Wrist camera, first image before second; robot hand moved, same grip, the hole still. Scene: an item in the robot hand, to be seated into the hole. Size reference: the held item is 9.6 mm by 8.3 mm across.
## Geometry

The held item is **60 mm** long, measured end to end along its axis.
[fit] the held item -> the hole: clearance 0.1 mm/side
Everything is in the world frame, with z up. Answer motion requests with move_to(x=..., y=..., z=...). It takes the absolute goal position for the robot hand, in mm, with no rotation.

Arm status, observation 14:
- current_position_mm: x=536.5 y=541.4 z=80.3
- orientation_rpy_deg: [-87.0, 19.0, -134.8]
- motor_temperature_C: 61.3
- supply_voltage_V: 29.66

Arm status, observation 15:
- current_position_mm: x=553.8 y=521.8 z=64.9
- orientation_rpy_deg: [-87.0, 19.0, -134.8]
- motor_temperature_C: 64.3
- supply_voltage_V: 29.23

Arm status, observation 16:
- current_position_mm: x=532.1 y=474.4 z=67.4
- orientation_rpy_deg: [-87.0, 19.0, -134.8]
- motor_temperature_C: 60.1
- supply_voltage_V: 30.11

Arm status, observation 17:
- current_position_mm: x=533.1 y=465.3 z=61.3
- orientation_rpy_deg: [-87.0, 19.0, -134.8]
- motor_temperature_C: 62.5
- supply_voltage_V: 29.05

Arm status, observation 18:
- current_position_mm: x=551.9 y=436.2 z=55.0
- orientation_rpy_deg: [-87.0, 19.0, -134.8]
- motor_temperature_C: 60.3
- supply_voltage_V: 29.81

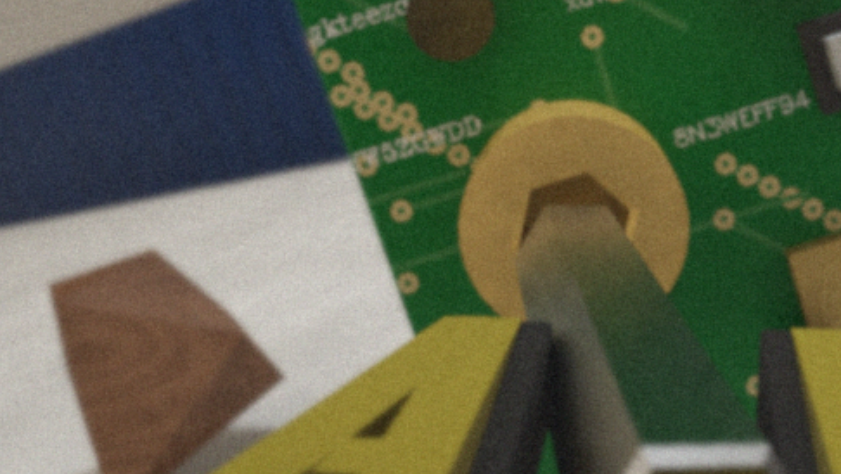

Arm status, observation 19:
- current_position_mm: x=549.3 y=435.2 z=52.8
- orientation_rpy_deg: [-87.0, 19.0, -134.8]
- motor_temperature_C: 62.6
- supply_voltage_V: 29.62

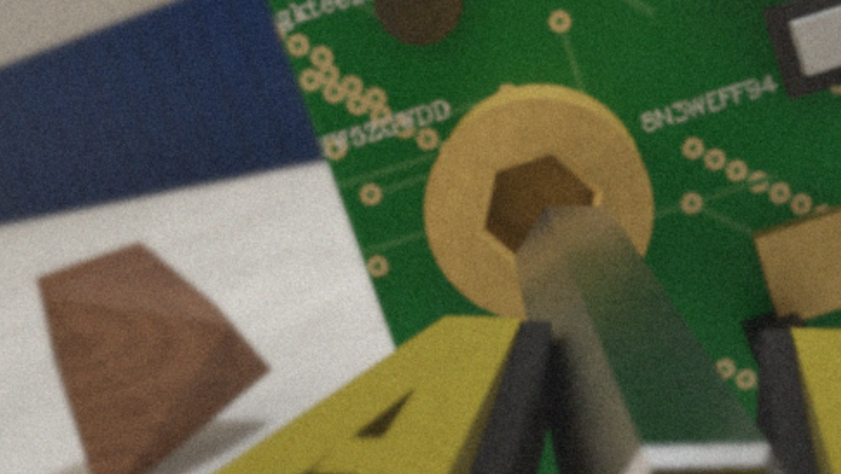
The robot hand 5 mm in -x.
move_to(x=544.3, y=435.2, z=52.8)
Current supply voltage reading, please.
29.62 V
